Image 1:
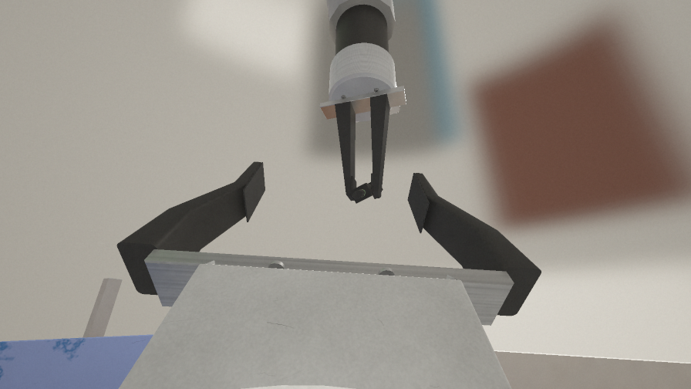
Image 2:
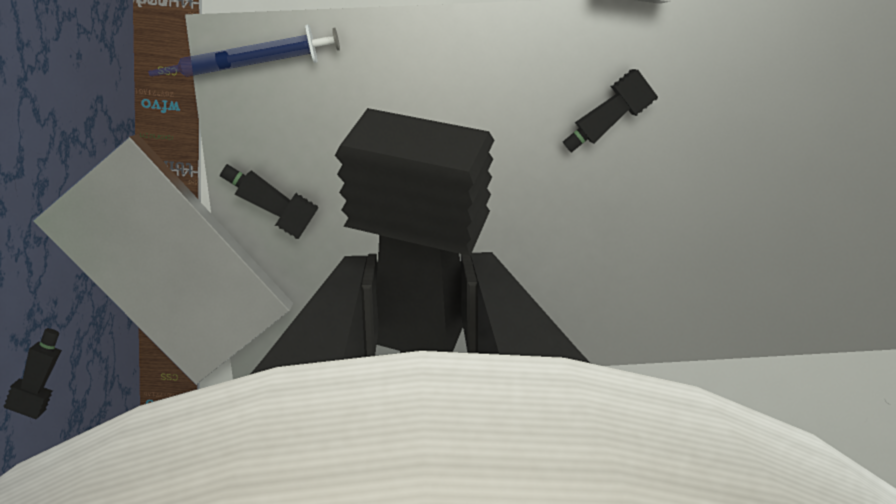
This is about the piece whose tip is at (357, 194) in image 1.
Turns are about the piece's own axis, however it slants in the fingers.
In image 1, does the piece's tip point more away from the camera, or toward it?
toward
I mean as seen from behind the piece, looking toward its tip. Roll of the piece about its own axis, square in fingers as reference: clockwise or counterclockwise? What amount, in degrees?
21° clockwise
